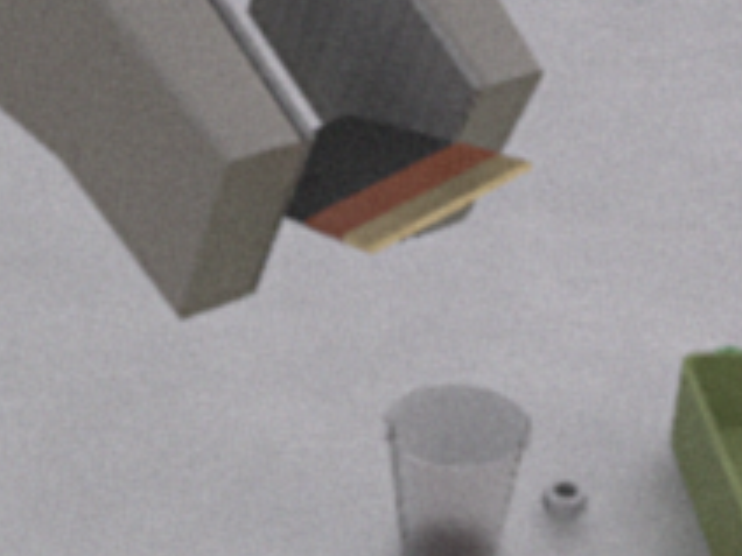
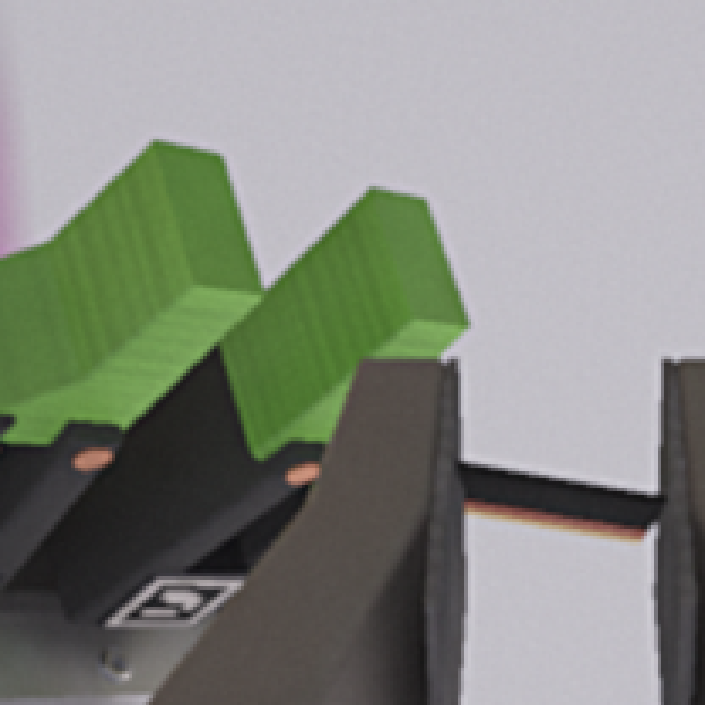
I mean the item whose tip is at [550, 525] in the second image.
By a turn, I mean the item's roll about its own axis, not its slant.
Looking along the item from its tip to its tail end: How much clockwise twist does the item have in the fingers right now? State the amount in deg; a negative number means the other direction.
-9.5

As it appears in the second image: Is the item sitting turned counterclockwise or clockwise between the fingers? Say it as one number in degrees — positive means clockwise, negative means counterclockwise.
9.5
